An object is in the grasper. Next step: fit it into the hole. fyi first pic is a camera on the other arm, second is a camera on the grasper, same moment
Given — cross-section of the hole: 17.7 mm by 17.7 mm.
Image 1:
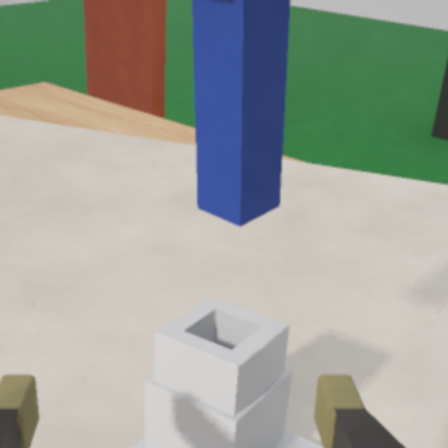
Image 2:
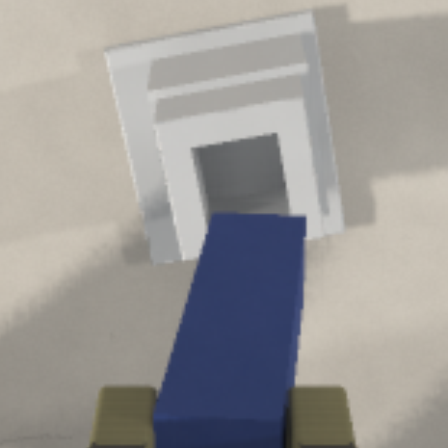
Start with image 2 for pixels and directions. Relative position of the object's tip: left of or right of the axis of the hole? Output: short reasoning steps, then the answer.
Tip at (258, 257), hole at (241, 181)
Gap along the axis ≈ 39.1 mm
Pushed straight in, it lands at (253, 184)
Its miss has a component of 11.5 px right
Scale that way ≈ 4.88 px/mm
Offset = 11.5 / 4.88 = 2.4 mm
Final answer: right
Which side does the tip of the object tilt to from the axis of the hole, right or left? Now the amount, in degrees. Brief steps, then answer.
Tip at (258, 257)
50 mm back along its center line: (232, 394)
If it were straight, that would be at (268, 390)
The difference has a component of 36.1 px left
At about 6.94 px/mm, that's 36.1 / 6.94 = 5.2 mm
Its rear end leans asin(5.2 / 50) = 6° that way, so its tip points right
Final answer: right, 6 degrees
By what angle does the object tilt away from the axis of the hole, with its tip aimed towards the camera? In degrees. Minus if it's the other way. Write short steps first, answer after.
Tip at (258, 257)
50 mm back along its center line: (232, 394)
If it were straight, that would be at (268, 390)
The difference has a component of 2.6 px away from the camera
At about 6.11 px/mm, that's 2.6 / 6.11 = 0.4 mm
Its rear end leans asin(0.4 / 50) = 0° that way
Final answer: 0
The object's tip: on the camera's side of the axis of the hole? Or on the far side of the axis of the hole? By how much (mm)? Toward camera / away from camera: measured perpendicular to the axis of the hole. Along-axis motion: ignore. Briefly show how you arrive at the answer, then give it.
Image 2: tip at (258, 257), hole at (241, 181)
Image 1: tip at (238, 207), hole at (223, 328)
Let g be the gap along the axis, d the offset away from image 2's camera, and s the offset to the right in image 2
s ≈ 2.4 mm
In image 2 it looks 13.4 mm out along the axis: 0.33 g + 0.94 d - 0.01 s = 13.4
In image 1 it looks 34.4 mm out along the axis: 0.86 g - 0.31 d + 0.4 s = 34.4
Solving: g = 39.1 mm, d = 0.6 mm
Final answer: far side, 0.6 mm
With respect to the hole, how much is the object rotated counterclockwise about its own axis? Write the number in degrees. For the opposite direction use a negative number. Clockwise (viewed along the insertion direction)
-10
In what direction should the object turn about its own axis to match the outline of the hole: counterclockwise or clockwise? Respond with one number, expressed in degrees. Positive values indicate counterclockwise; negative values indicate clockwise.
10
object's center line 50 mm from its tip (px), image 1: (241, 16)
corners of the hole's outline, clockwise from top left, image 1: (183, 330), (215, 308), (262, 326), (231, 350)
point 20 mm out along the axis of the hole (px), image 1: (227, 270)
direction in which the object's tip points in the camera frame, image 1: [0.04, 0.78, 0.63]
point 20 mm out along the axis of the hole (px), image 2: (243, 216)
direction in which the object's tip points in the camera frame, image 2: [0.10, -0.48, 0.87]
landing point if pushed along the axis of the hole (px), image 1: (229, 326)
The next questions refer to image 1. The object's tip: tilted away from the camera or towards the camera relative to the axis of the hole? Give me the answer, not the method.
away
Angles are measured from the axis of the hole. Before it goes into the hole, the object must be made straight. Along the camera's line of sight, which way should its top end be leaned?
Away from the camera
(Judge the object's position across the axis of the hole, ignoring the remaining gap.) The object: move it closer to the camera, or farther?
Closer
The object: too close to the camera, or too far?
Too far
